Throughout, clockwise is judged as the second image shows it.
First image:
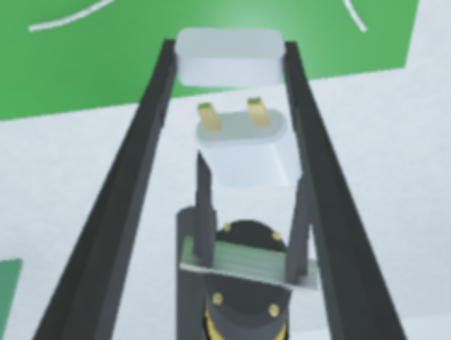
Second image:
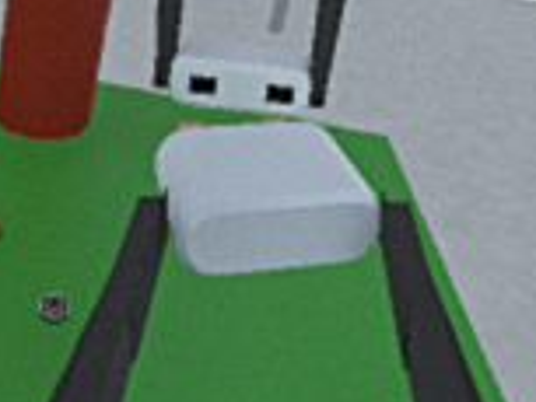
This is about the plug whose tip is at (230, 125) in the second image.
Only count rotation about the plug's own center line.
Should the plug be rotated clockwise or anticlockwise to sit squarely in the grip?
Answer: Anticlockwise
